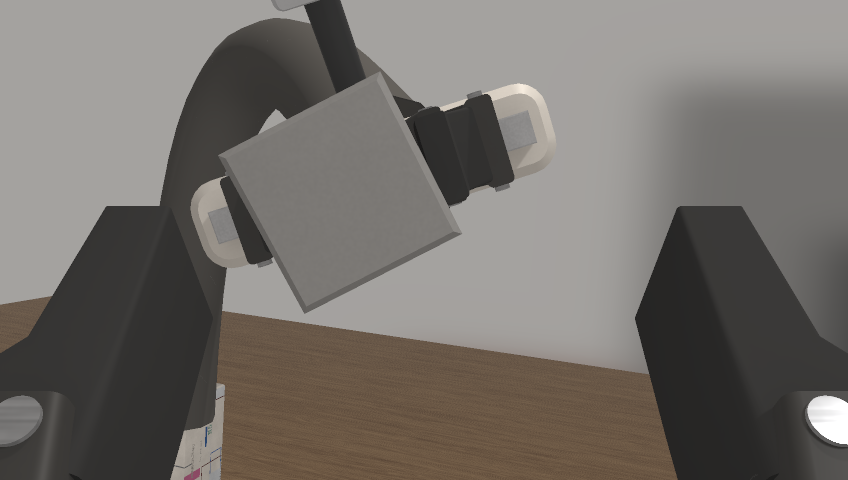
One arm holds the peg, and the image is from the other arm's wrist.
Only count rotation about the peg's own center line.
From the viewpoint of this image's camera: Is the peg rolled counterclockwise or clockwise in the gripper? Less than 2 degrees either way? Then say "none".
Counterclockwise
